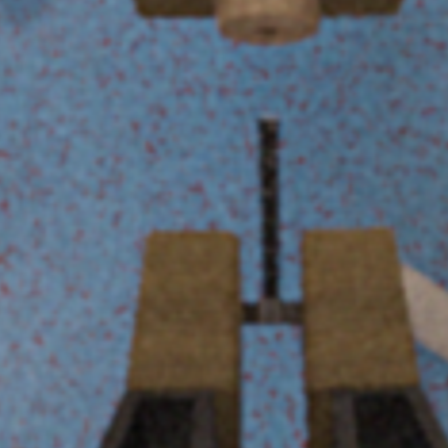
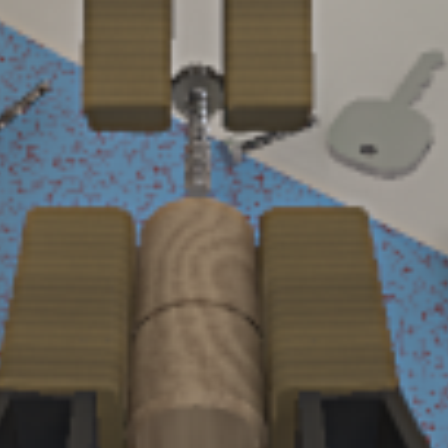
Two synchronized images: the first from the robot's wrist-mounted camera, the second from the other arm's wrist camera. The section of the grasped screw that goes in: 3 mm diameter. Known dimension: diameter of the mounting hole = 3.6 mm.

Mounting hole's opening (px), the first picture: (268, 31)
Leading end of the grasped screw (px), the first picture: (268, 118)

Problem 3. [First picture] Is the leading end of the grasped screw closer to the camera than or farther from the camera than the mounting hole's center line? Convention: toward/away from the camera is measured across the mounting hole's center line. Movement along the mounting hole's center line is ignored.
Farther

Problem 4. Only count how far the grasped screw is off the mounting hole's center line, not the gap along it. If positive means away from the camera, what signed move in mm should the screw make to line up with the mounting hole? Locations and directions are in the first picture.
-1.1 mm
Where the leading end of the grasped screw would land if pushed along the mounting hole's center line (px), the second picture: (198, 249)
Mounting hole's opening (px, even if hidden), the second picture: (196, 241)
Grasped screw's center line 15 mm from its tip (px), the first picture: (270, 240)
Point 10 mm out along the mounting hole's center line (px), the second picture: (196, 187)
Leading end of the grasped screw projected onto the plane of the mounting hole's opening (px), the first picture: (267, 34)
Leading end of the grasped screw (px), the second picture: (197, 190)

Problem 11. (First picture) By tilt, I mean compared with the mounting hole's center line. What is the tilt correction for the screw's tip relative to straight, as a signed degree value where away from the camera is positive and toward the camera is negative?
+3°

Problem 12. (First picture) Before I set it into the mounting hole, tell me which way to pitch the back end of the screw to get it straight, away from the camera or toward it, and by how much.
Toward the camera by 3°

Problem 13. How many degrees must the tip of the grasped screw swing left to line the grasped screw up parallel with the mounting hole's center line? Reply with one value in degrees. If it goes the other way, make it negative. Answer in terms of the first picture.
0

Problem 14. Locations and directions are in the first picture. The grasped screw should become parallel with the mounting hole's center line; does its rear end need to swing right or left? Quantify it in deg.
0°
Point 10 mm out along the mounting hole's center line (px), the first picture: (269, 109)

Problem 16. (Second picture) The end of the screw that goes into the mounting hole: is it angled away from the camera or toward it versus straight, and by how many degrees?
Toward the camera, 3°

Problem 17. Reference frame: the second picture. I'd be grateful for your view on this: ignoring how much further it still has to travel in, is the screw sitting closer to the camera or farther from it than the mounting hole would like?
farther
